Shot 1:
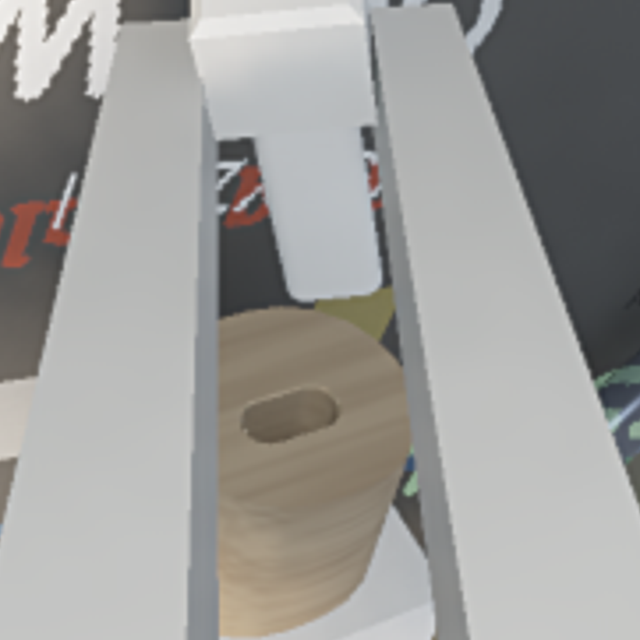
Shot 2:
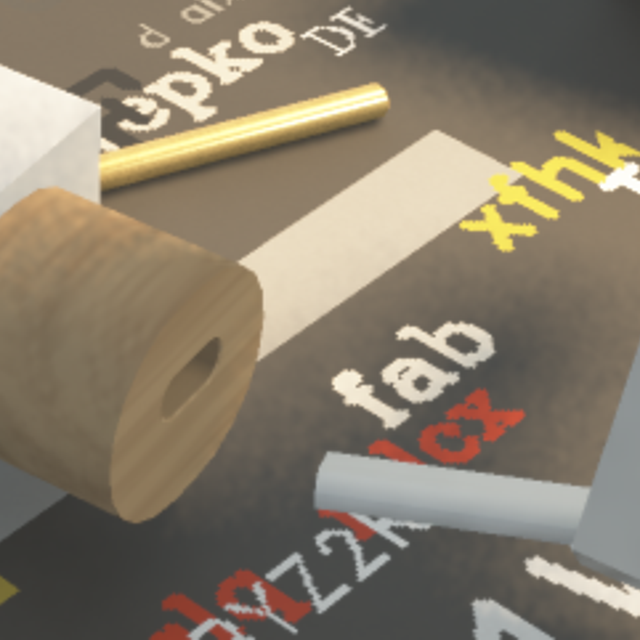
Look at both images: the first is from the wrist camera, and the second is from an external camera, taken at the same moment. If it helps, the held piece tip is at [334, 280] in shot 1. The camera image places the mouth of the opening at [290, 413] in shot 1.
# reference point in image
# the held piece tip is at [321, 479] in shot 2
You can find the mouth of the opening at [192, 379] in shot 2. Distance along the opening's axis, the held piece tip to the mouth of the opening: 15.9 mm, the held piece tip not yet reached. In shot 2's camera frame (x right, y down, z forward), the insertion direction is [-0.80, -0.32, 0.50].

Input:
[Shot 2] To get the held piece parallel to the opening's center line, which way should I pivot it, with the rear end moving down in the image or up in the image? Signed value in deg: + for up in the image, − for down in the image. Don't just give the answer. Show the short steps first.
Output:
Tip at [321, 479]
20 mm back along its center line: [542, 510]
If it were straight, that would be at [517, 569]
The difference has a component of 63.9 px up in the image
At about 11.19 px/mm, that's 63.9 / 11.19 = 5.7 mm
Its rear end leans asin(5.7 / 20) = 17° that way, so its tip points down in the image
So: -17

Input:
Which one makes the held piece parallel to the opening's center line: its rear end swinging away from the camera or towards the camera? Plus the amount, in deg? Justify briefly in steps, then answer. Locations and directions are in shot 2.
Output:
If it were straight, the held piece would be seen about 70° from end-on
It's seen about 84° from end-on
Its rear end leans 84 - 70 = 14° away from the camera, so its tip points towards the camera
So: towards, 14°

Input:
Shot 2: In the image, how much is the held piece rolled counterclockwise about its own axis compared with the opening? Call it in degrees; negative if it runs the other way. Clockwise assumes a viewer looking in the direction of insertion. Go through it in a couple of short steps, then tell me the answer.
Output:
Across its tip, its midline runs from [320, 500] to [323, 459]
Matched to the opening, that would run from [321, 495] to [322, 463]
So it's rolled about 26° clockwise
So: -26
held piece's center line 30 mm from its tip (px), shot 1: [297, 84]
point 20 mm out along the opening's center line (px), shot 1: [330, 272]
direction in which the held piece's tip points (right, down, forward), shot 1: [0.07, 0.67, 0.74]
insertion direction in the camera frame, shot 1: [-0.23, 0.80, 0.56]
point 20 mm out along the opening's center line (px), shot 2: [377, 463]
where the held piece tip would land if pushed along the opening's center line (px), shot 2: [176, 413]
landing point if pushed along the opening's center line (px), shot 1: [303, 389]

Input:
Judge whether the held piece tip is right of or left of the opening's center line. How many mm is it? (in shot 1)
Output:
right, 0.5 mm

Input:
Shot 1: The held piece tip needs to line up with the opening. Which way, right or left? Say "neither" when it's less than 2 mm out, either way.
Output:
neither
